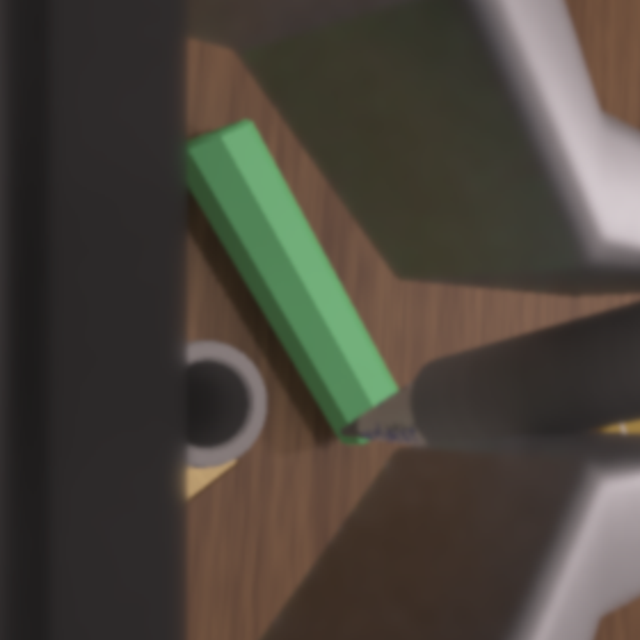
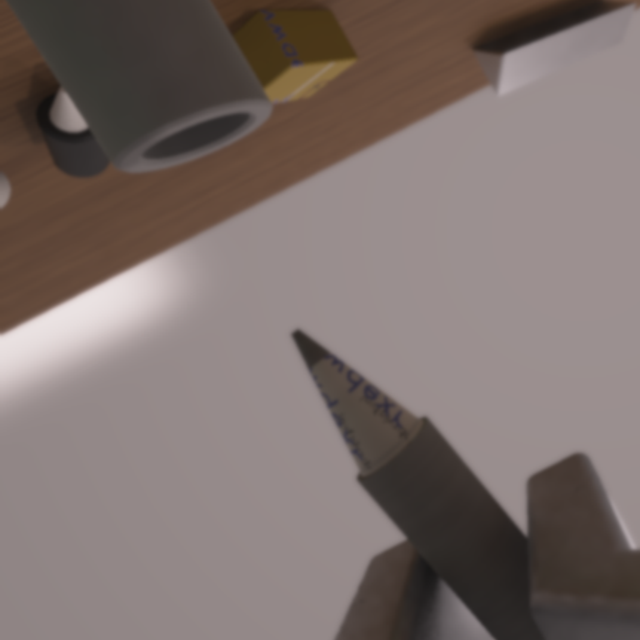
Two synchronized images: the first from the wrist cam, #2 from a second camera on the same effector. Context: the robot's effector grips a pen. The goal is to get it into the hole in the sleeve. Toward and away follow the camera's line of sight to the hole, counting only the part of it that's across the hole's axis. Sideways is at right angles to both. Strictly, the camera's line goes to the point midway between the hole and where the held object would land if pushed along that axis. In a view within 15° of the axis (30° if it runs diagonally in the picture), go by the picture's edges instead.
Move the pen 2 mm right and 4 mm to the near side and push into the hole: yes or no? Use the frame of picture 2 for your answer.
No. Swing the pen's tail end 7° left and 4° to the far side, pivoting on its leading end. Then make that move, and push it straight in.
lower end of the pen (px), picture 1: (344, 431)
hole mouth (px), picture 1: (209, 404)
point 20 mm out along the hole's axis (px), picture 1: (306, 401)
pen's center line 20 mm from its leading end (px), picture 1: (462, 403)
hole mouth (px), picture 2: (200, 138)
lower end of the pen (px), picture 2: (294, 331)
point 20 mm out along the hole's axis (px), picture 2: (299, 298)
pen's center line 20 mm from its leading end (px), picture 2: (402, 458)
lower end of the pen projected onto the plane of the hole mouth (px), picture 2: (183, 155)
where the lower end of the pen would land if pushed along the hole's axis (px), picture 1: (230, 431)
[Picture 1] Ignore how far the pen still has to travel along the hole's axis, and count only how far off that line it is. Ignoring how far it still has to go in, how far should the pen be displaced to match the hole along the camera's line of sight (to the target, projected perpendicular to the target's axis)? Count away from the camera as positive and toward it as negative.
-3 mm
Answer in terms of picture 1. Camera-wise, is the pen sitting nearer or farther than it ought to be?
farther
